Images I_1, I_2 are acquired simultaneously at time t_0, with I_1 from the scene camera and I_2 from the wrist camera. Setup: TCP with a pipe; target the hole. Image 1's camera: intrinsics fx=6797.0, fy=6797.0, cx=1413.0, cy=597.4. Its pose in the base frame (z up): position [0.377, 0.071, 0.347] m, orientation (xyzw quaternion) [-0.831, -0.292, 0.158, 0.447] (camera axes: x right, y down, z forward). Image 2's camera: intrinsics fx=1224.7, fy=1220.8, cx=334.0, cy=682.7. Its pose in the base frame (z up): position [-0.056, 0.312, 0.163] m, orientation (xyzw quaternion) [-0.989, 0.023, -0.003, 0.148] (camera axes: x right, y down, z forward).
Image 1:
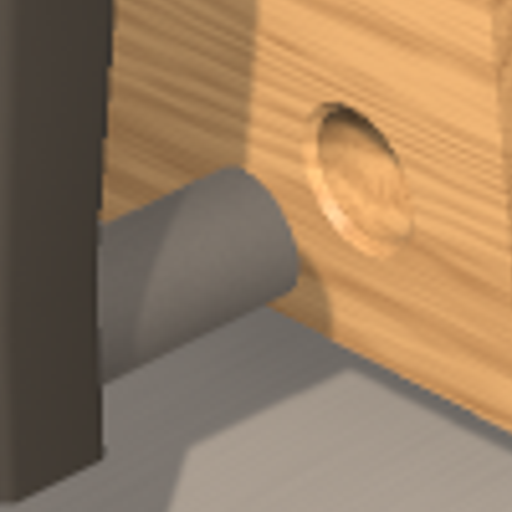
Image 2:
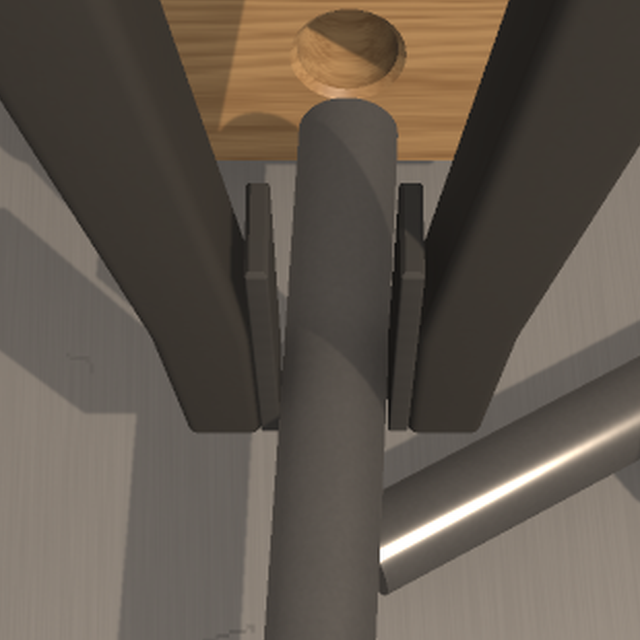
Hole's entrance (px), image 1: (357, 180)
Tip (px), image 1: (254, 231)
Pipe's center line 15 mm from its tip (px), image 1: (123, 294)
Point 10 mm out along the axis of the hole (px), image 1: (276, 220)
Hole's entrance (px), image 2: (348, 56)
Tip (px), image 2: (348, 133)
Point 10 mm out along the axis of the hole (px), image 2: (348, 117)
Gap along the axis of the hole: 12.6 mm
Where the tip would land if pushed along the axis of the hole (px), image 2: (348, 56)
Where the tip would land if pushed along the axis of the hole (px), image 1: (357, 180)
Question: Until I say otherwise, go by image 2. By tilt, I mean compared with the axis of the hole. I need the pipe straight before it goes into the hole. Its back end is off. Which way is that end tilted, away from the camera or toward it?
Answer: Away from the camera.
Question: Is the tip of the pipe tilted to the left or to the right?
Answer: The tip is tilted to the right.
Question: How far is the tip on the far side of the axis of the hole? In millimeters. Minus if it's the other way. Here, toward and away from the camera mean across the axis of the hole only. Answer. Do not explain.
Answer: 0.0
